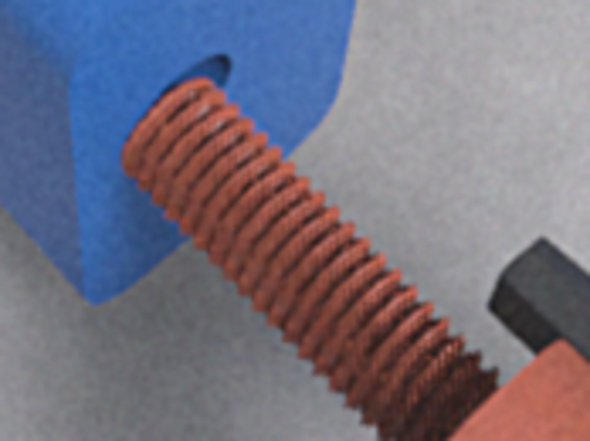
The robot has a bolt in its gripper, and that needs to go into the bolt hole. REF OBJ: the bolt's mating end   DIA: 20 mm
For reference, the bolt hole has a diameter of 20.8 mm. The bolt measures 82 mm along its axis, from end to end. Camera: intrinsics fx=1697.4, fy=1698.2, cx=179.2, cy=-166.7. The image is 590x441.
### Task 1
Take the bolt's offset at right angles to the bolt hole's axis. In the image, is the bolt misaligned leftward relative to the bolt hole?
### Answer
Yes
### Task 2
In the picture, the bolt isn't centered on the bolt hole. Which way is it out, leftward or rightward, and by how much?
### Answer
Leftward, 4 mm
